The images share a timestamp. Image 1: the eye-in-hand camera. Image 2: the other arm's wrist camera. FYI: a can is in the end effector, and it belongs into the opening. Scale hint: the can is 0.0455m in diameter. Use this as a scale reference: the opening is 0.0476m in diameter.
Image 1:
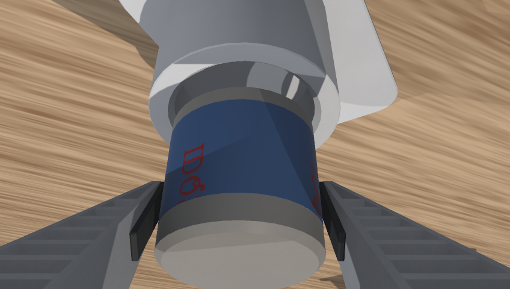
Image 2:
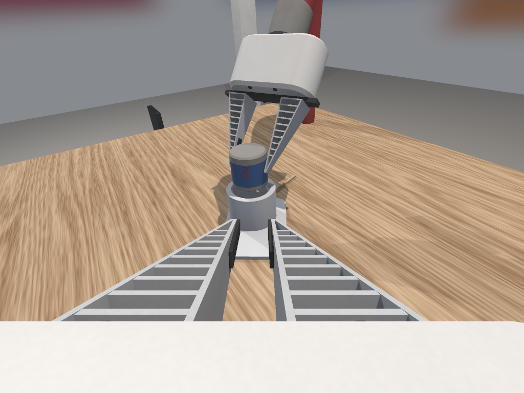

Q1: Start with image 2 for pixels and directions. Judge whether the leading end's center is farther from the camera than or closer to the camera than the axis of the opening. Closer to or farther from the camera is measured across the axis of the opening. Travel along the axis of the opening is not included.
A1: farther
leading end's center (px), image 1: [243, 131]
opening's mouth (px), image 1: [244, 118]
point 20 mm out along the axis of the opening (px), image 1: [243, 167]
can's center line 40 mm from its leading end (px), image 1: [240, 246]
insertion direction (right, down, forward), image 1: [0.00, -0.80, 0.60]
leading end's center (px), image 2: [250, 182]
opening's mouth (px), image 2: [250, 187]
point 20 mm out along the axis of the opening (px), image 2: [249, 173]
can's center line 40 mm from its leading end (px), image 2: [247, 154]
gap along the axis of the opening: 6 mm
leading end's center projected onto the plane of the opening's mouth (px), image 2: [250, 186]
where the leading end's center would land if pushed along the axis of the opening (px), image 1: [243, 117]
